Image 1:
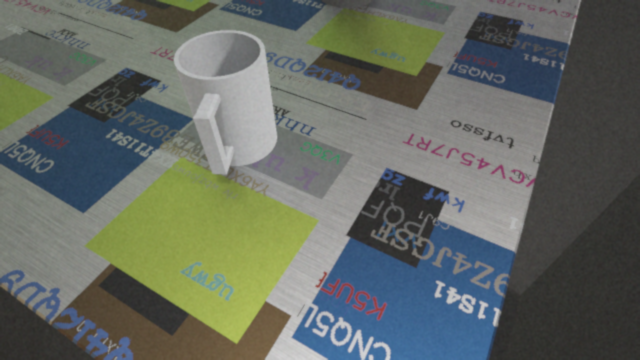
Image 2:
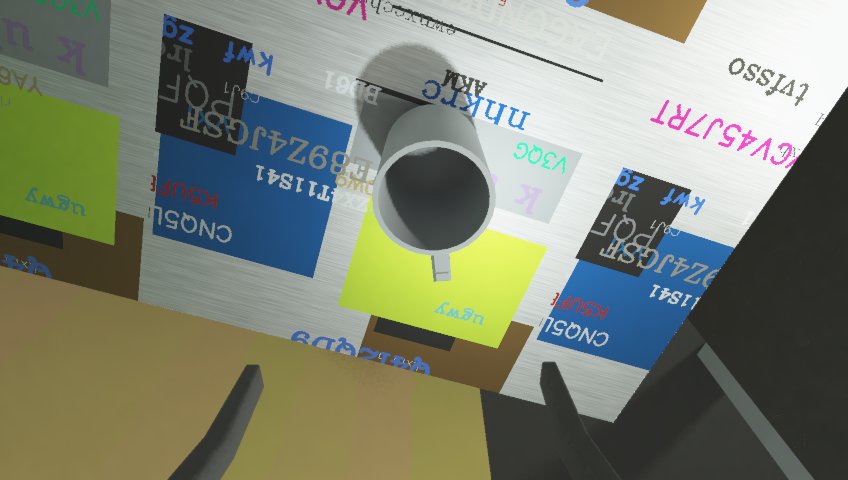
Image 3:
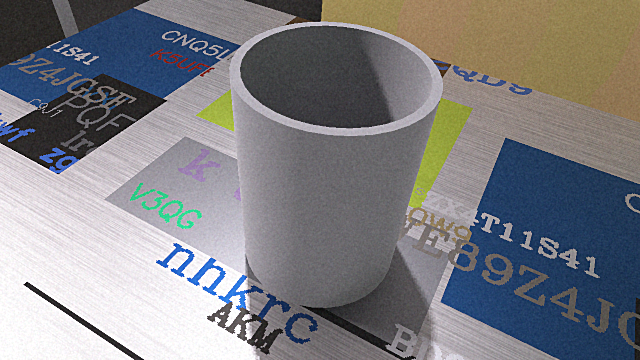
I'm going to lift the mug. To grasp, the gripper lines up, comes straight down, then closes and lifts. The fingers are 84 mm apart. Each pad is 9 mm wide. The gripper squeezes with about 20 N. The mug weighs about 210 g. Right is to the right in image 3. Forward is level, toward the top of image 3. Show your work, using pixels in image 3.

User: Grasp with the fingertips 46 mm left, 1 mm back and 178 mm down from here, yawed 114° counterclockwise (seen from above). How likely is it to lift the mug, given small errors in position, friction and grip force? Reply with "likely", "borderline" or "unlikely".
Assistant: Open fingertips: (222, 80) and (249, 230)
Their height above the table: 68 mm
Way in: clear.
The fingers overlap it by 27 mm from their tips.
They only catch its edge, so the first finger pushes it aside.
Answer: unlikely
